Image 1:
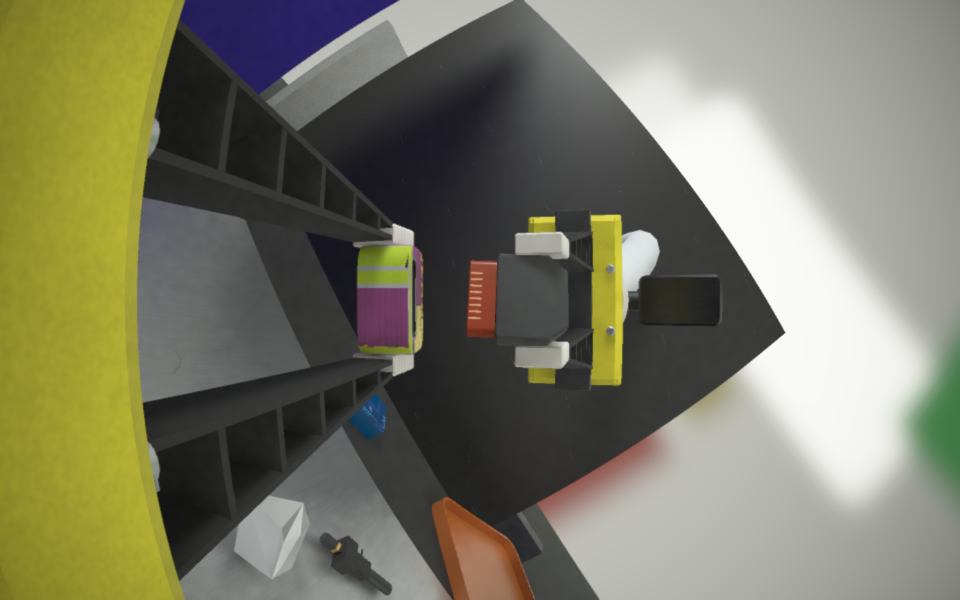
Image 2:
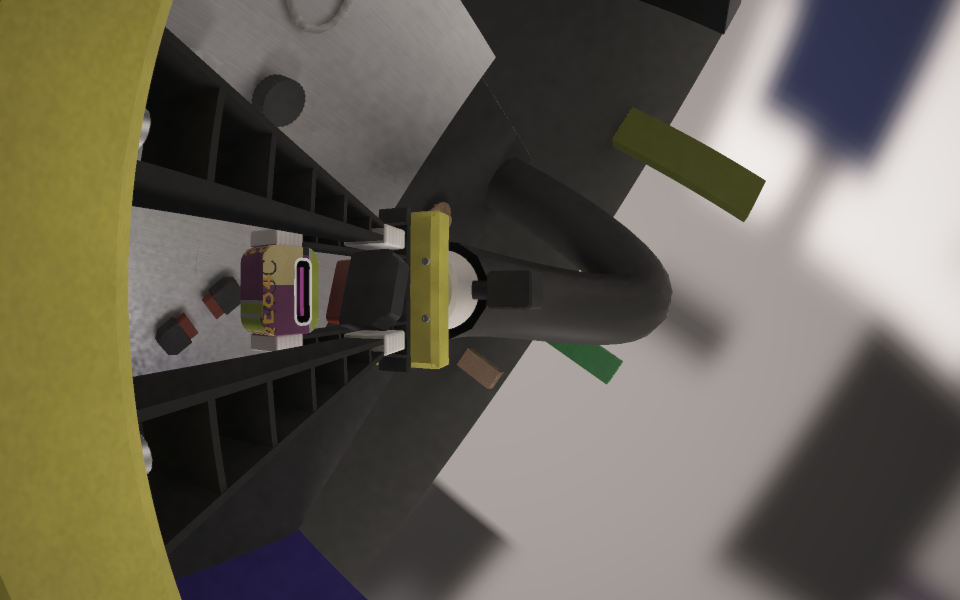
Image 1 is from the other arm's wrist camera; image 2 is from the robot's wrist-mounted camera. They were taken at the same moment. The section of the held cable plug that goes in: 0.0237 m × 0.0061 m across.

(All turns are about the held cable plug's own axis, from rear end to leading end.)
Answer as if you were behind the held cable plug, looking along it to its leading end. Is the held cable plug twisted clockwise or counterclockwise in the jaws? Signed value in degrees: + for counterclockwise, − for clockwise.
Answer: -17.9
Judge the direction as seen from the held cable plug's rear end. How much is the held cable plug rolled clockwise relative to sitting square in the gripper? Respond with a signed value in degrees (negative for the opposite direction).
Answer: 17.9
